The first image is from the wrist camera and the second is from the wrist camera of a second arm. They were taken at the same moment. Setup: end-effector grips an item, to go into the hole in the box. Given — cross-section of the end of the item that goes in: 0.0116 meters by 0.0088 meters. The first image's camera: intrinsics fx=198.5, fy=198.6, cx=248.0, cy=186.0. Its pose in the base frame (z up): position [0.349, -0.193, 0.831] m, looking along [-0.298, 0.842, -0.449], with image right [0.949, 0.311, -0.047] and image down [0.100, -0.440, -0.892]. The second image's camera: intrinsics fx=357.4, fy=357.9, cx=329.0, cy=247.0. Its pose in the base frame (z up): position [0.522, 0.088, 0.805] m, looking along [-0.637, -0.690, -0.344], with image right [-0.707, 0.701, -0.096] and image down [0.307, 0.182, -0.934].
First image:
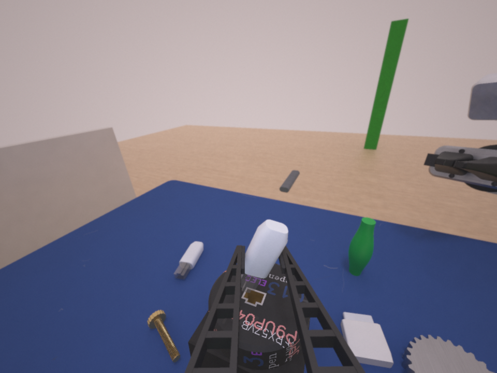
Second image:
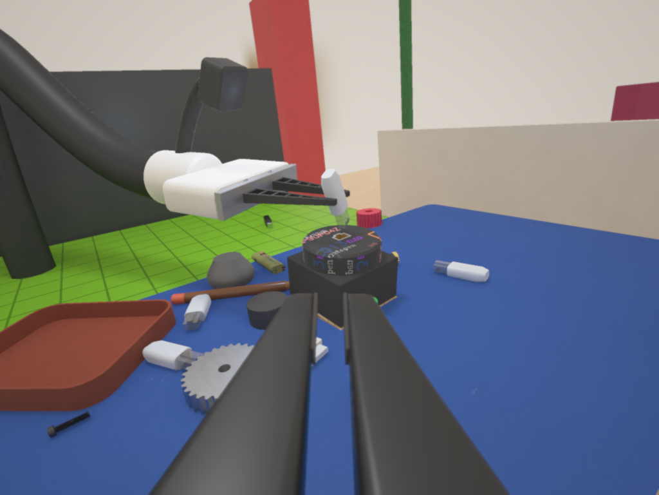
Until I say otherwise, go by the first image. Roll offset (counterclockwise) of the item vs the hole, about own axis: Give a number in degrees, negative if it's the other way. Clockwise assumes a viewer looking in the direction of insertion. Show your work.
Across its tip, its midline runs from [237, 282] to [254, 286]
Matched to the hole, that would run from [238, 279] to [253, 289]
So it's rolled about 22° counterclockwise
Final answer: 22

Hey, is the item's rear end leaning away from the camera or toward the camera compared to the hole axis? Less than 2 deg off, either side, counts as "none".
Toward

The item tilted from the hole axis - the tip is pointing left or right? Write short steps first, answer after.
Tip at [245, 284]
30 mm back along its center line: [263, 251]
If it were straight, that would be at [245, 245]
The difference has a component of 18.0 px right
At about 1.73 px/mm, that's 18.0 / 1.73 = 10.4 mm
Its rear end leans asin(10.4 / 30) = 20° that way, so its tip points left
Final answer: Left
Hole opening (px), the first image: [254, 295]
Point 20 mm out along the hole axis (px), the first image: [254, 272]
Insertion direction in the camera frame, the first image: [0.01, 0.93, 0.36]
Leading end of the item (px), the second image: [344, 223]
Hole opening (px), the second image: [341, 236]
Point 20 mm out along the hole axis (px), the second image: [341, 214]
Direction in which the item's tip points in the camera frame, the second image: [0.27, 0.73, 0.63]
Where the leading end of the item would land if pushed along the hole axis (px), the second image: [344, 234]
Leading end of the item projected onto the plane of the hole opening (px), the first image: [246, 295]
